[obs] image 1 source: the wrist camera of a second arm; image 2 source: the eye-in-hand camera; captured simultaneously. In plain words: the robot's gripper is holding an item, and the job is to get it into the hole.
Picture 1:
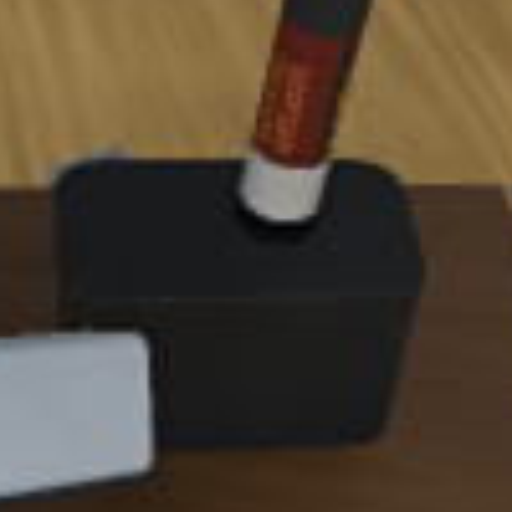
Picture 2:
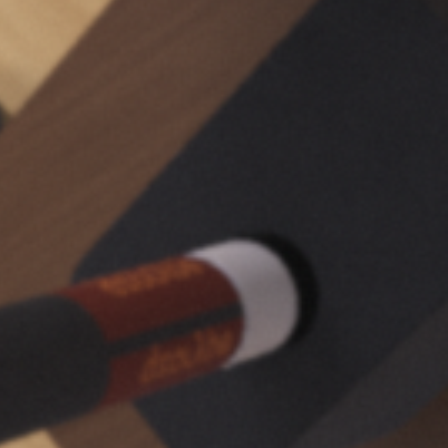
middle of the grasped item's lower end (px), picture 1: [278, 199]
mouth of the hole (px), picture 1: [277, 214]
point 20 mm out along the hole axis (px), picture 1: [291, 110]
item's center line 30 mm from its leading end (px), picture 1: [318, 34]
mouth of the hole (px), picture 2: [261, 291]
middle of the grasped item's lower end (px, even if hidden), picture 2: [250, 296]
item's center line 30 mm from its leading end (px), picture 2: [78, 350]
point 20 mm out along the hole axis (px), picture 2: [162, 311]
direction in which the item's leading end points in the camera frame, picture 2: [0.72, -0.10, 0.68]
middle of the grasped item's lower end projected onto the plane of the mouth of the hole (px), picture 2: [263, 293]
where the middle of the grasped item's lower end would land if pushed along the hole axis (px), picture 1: [276, 213]

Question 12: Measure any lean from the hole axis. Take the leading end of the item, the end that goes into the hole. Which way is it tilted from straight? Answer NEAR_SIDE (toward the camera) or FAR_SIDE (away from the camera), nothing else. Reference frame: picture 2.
NEAR_SIDE

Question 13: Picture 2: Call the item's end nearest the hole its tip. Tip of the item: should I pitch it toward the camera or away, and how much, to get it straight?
Away, 4°

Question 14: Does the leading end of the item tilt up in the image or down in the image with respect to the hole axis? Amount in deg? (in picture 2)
up, 3°

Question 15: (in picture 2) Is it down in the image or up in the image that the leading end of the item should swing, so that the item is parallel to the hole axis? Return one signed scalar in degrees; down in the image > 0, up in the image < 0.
+3
